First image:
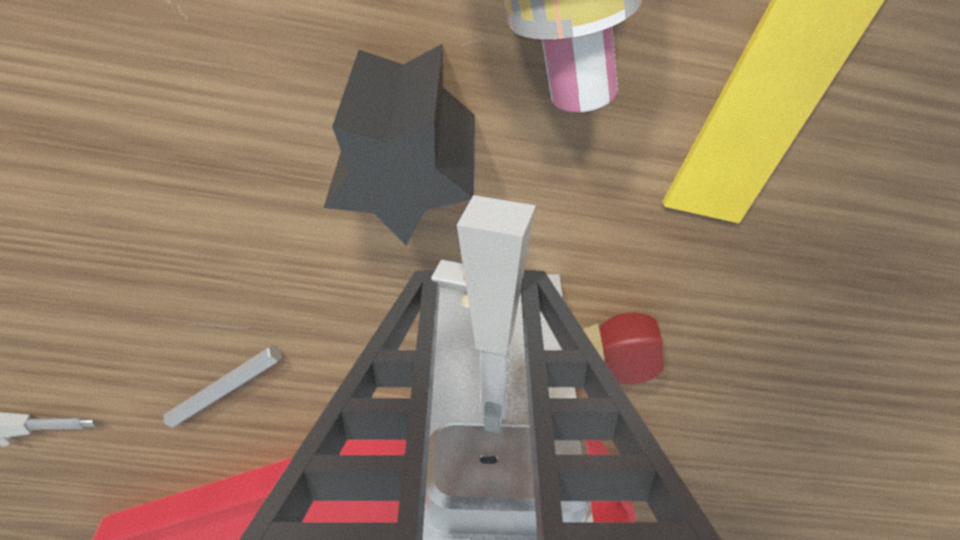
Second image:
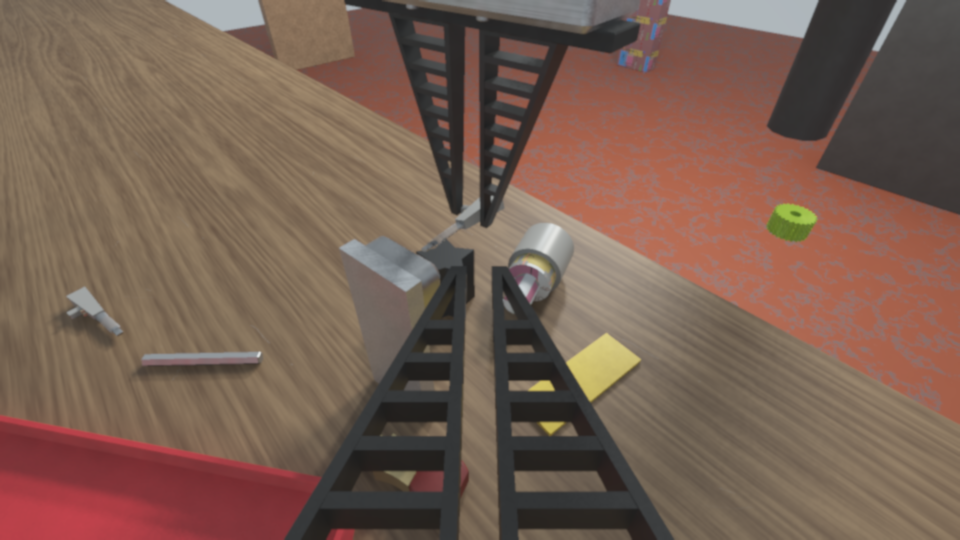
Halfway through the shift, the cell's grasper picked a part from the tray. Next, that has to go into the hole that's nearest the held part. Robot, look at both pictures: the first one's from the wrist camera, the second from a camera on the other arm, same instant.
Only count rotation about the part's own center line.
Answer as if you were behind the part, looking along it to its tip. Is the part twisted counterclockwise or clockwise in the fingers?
Clockwise

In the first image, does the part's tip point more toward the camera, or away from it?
Away
